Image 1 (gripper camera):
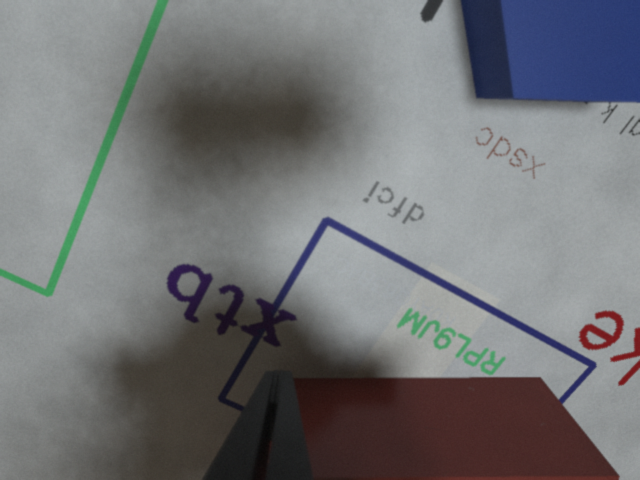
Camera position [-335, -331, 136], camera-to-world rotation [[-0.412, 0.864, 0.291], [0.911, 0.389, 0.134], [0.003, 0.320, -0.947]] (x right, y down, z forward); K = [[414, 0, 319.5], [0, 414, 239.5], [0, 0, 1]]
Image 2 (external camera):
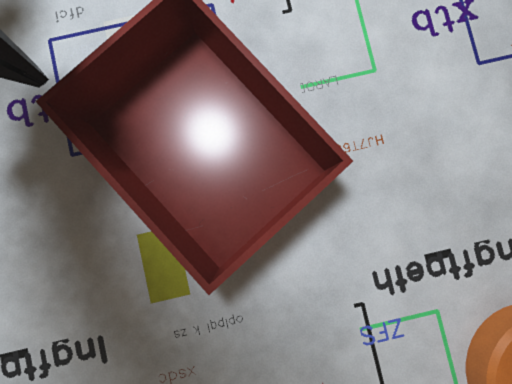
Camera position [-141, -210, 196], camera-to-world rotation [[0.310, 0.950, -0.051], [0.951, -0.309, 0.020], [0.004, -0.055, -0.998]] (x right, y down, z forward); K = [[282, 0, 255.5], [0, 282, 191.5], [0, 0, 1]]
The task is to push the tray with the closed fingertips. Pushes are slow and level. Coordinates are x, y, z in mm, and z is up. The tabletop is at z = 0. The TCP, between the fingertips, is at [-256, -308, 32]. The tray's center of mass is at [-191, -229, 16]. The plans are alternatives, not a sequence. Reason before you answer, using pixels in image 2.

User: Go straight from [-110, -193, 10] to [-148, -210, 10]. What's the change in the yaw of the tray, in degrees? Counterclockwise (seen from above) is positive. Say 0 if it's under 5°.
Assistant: Center of mass: [203, 143]
Path: [294, 244] to [251, 198]
Looking along the push, its line passes 1 mm left of the center of mass.
That leaves almost no lever to turn it.
Answer: 0

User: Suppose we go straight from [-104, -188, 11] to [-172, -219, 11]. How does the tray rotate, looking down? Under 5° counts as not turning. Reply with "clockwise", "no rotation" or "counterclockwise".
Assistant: Center of mass: [203, 143]
Path: [304, 252] to [227, 168]
The line of the push goes through the center of mass.
That leaves almost no lever to turn it.
Answer: no rotation

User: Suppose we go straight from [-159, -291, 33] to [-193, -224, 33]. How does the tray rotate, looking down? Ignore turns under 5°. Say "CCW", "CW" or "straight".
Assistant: Center of mass: [203, 143]
Path: [111, 222] to [205, 131]
Looking along the push, its line passes 1 mm right of the center of mass.
That leaves almost no lever to turn it.
Answer: straight

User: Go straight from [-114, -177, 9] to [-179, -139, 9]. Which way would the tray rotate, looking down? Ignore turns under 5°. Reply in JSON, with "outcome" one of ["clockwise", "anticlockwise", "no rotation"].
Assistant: Center of mass: [203, 143]
Path: [314, 232] to [337, 122]
Looking along the push, its line passes 83 mm right of the center of mass.
Pushing on the right turns it counterclockwise.
Answer: {"outcome": "anticlockwise"}

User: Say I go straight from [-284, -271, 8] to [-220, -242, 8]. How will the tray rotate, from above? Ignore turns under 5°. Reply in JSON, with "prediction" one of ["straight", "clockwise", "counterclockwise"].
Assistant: Center of mass: [203, 143]
Path: [106, 37] to [174, 111]
The line of the push goes through the center of mass.
That leaves almost no lever to turn it.
Answer: {"prediction": "straight"}
